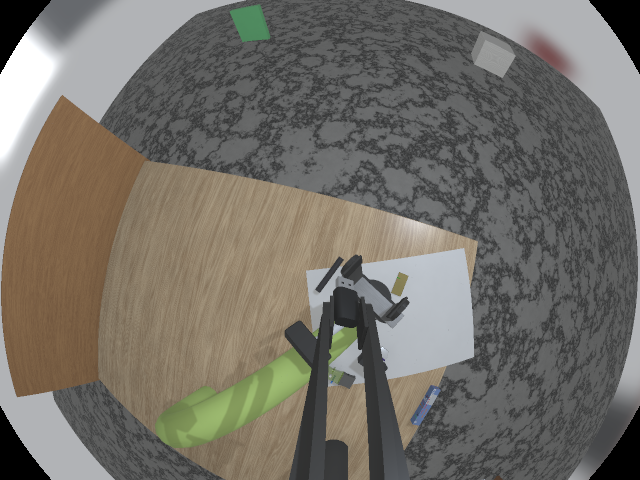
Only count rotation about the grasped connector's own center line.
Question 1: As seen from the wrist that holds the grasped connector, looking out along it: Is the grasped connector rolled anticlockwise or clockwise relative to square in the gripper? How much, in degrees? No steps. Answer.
clockwise, 21.9°
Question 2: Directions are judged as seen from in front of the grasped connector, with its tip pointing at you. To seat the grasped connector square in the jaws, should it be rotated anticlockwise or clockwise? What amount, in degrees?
clockwise, 21.9°
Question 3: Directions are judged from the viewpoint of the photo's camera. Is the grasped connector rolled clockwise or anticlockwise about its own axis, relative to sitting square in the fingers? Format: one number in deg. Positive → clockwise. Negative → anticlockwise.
21.9
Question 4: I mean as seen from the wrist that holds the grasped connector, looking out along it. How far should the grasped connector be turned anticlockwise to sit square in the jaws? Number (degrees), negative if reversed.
21.9
